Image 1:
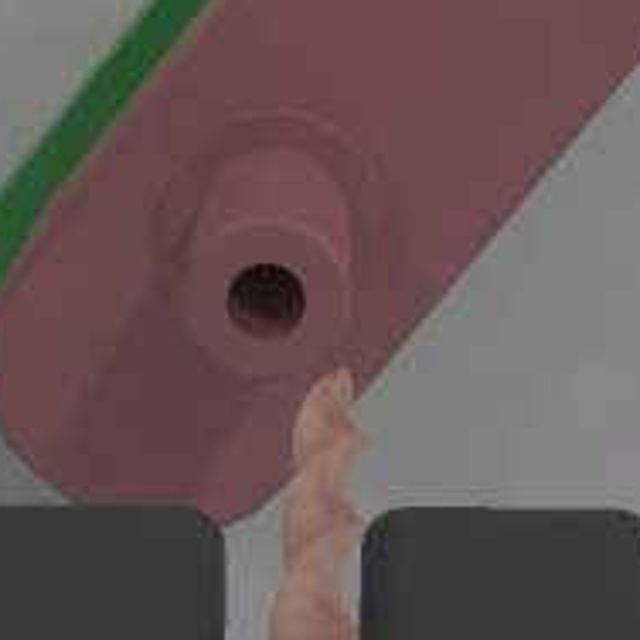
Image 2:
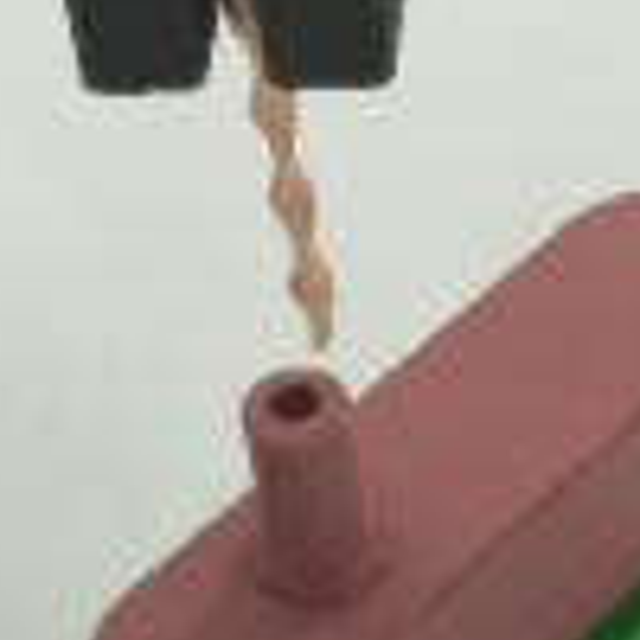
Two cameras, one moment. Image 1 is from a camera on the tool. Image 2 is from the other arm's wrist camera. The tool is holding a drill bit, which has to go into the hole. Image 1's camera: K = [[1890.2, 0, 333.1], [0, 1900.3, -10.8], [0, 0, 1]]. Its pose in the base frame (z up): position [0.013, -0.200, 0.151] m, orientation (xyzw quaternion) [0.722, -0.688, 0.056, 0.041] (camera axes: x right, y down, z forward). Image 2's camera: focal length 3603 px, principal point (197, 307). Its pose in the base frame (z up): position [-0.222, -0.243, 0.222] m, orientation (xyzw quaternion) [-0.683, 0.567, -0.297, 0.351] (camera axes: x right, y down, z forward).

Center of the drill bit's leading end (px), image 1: (334, 402)
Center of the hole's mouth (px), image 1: (266, 301)
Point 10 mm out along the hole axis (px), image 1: (259, 370)
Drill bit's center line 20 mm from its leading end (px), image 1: (319, 607)
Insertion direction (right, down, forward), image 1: [-0.01, -0.15, 0.99]
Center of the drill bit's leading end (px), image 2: (321, 337)
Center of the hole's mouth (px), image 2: (294, 403)
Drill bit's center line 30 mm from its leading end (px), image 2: (254, 31)
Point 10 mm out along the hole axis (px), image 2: (277, 311)
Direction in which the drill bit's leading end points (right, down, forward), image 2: [0.18, 0.71, 0.68]
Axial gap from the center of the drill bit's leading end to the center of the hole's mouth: 9 mm
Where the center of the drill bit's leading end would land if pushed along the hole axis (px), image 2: (336, 420)
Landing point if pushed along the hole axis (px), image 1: (333, 338)
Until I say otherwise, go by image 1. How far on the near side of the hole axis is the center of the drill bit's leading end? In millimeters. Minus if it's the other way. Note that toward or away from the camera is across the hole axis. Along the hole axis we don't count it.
-2
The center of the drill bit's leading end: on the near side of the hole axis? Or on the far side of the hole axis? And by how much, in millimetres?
Far side, 2 mm
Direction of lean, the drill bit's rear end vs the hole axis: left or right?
Left
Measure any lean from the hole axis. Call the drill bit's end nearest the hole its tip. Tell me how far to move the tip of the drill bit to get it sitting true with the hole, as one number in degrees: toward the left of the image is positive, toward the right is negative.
2°
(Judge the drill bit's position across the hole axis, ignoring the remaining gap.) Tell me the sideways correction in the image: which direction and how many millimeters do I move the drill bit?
Left, 4 mm
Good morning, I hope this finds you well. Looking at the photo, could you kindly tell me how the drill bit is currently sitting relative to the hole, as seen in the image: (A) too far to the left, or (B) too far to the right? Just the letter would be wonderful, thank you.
B
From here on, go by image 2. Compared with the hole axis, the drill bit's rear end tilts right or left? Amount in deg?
Left, 2°
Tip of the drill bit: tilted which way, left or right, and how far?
2° to the right
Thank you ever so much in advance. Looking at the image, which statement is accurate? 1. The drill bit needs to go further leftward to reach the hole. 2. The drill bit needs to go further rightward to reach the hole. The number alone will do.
1
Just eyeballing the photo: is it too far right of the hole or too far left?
It's too far right.
